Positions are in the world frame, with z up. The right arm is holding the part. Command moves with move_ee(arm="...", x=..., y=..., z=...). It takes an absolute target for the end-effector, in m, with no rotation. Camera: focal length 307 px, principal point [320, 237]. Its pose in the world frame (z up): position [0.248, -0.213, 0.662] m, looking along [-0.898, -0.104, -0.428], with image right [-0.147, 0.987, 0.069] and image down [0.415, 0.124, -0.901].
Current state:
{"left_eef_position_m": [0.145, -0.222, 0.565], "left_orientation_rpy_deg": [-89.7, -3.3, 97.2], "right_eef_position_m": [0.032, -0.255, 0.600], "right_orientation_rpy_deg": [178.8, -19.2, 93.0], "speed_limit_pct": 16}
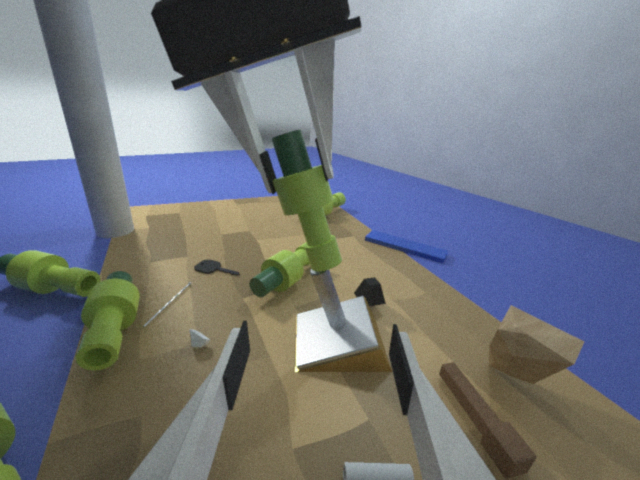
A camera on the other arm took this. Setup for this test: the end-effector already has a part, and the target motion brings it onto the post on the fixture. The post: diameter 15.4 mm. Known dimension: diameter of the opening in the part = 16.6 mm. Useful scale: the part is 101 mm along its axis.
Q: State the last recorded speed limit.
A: 16%
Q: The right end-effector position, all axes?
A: [0.032, -0.255, 0.600]
